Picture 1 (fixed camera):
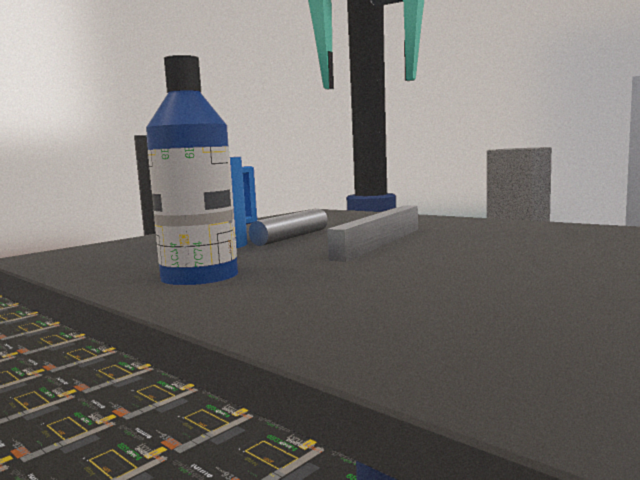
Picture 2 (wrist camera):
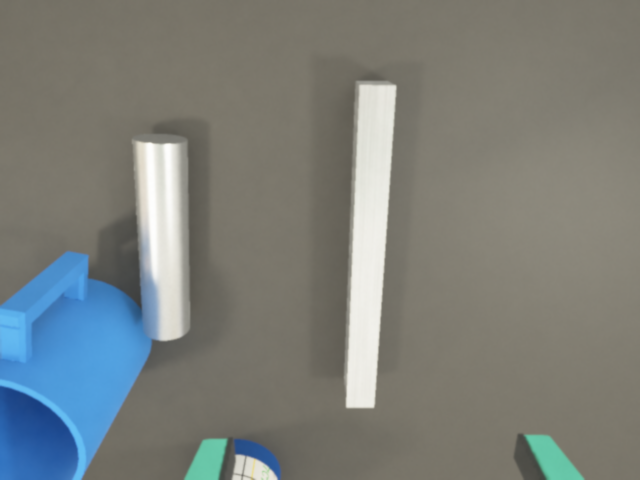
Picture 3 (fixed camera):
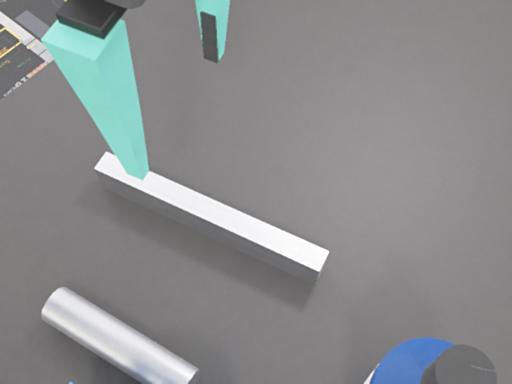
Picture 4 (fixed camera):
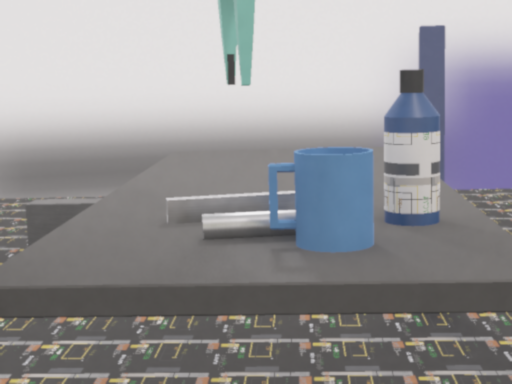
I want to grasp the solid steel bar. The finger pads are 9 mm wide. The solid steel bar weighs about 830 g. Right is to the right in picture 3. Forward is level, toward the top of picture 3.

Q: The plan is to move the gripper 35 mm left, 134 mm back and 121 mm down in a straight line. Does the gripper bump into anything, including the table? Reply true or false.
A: true
